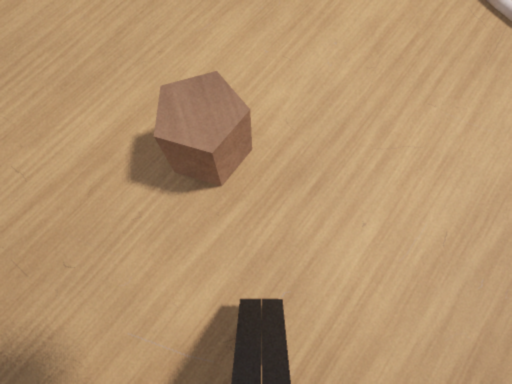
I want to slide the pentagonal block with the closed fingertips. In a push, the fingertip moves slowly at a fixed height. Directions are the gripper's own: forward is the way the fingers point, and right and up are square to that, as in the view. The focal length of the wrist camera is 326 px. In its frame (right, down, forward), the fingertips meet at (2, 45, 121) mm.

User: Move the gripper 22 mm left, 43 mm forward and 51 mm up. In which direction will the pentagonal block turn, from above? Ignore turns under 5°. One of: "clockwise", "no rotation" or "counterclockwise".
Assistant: no rotation

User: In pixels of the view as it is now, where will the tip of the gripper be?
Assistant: (212, 154)

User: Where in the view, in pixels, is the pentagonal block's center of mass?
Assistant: (205, 131)

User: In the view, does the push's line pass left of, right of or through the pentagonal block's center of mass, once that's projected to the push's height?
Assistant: Through it
